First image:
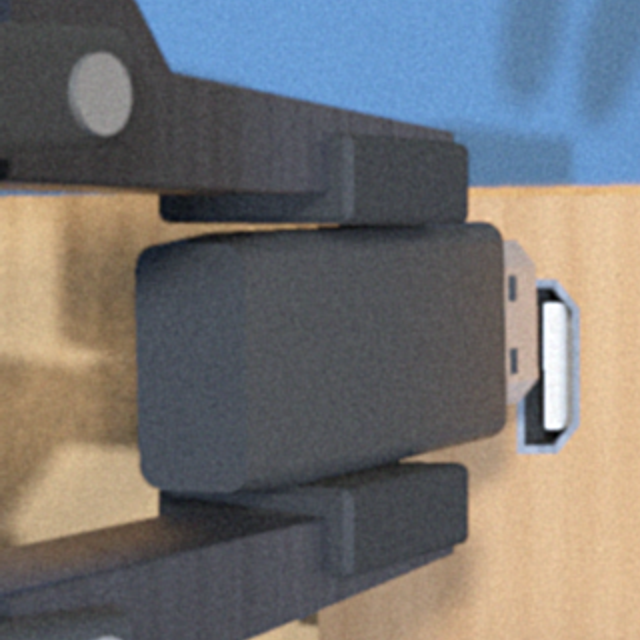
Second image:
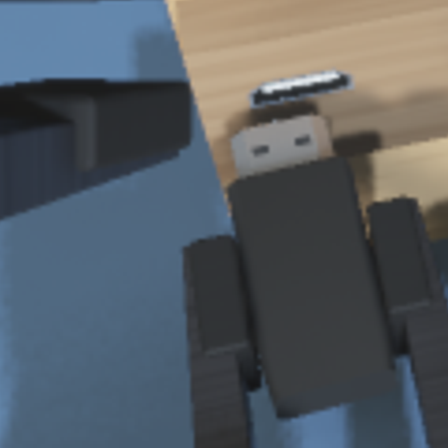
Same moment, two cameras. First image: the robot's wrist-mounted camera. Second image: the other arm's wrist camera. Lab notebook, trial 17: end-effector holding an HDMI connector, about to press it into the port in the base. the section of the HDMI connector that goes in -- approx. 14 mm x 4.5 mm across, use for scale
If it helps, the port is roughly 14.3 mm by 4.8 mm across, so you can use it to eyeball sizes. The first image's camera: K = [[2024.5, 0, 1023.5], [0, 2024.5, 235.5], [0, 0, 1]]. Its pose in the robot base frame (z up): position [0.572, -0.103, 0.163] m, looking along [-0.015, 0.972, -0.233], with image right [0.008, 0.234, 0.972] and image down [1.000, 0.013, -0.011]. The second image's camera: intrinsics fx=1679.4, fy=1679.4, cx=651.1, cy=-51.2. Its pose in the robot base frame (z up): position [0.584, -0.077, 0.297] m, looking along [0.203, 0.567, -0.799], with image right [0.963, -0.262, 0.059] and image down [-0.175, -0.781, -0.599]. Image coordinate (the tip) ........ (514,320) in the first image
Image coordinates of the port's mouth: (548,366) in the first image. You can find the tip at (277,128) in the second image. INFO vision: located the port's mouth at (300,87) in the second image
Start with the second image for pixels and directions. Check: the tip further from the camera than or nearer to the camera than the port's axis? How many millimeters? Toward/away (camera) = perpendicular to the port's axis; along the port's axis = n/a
0 mm

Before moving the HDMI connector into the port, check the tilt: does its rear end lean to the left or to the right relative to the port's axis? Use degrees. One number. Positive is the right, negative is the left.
3

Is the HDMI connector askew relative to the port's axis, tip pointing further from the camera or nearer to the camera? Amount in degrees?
Nearer, 2 degrees

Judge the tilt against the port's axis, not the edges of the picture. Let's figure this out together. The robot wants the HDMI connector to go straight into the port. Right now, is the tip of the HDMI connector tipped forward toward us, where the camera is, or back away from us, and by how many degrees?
Forward toward us, 2 degrees.

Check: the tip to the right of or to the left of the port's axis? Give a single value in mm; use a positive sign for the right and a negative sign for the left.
-4

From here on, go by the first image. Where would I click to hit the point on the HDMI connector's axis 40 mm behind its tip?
(214,364)

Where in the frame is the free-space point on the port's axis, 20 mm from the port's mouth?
(433,378)

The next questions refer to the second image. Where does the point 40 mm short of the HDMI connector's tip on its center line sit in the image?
(332,378)

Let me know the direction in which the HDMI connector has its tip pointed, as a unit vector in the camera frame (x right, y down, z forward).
[-0.30, -0.79, 0.53]

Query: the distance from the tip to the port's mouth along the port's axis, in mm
6 mm

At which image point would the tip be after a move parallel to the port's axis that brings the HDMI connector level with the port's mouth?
(272,92)

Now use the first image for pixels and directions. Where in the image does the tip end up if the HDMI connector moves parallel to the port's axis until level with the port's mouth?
(549,318)
